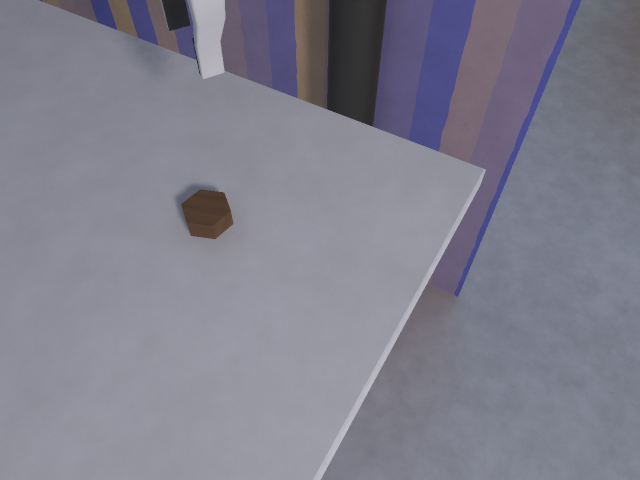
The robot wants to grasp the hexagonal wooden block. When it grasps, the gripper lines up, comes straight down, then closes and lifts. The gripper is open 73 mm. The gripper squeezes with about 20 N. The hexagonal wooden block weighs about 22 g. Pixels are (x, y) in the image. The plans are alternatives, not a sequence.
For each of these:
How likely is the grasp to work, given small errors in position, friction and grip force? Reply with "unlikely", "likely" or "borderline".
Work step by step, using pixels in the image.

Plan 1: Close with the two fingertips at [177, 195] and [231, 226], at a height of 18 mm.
Way in: clear.
The fingers overlap it by 4 mm from their tips.
Width at the pads: 45 mm
Once gripped, the pads press on it head-on.
Weight: about 22 g
Center of mass: [207, 214], 3 mm horizontally from the middle of where it's gripped
The pads can hold that.
Answer: likely

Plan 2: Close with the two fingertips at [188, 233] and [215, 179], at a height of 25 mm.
Way in: clear.
Between the pads: nothing. They close 4 mm short of it.
Answer: unlikely
